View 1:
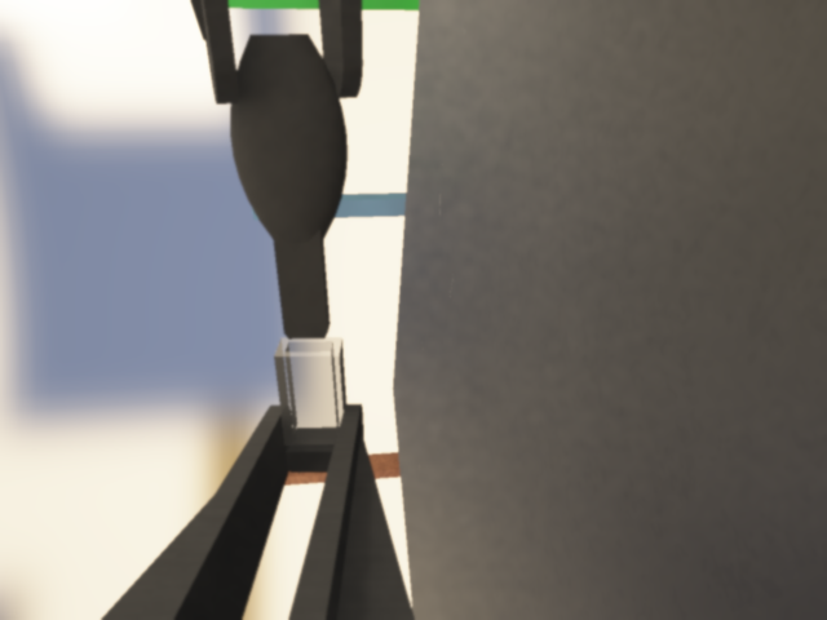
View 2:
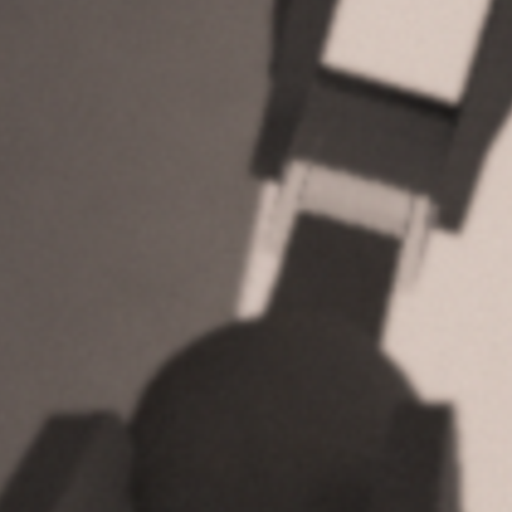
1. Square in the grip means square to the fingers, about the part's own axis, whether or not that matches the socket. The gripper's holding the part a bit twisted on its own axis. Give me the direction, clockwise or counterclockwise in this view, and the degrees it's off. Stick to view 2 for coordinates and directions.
Clockwise, 19°
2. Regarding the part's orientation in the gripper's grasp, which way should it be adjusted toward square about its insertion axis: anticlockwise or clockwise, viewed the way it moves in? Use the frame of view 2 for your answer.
Anticlockwise
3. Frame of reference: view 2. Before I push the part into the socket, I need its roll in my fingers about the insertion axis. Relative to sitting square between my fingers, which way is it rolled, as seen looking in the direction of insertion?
Clockwise
